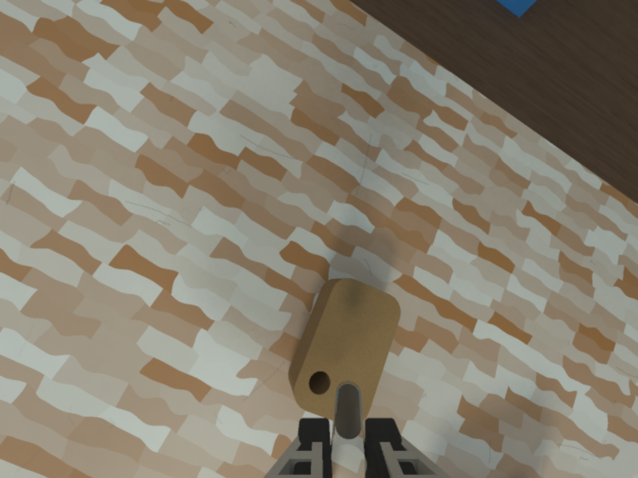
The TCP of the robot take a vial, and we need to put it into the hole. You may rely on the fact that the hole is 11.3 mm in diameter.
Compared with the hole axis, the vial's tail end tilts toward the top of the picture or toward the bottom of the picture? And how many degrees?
down, 6°

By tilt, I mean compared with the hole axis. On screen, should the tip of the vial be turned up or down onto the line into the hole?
down

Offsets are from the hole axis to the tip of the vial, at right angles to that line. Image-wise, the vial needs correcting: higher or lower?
Lower

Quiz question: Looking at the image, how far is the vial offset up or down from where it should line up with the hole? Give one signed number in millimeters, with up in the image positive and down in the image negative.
+3.7 mm

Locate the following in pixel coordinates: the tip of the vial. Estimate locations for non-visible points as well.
(348, 392)

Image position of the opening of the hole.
(319, 382)

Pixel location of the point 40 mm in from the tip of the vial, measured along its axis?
(347, 458)

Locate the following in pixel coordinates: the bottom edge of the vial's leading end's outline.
(348, 404)

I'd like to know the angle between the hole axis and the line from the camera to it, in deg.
22°

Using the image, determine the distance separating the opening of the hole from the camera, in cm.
16.4 cm

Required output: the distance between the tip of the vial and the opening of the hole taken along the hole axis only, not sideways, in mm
25.8 mm

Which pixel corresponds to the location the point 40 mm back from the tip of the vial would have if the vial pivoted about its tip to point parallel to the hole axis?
(390, 443)

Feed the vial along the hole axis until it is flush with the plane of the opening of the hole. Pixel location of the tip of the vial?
(333, 374)
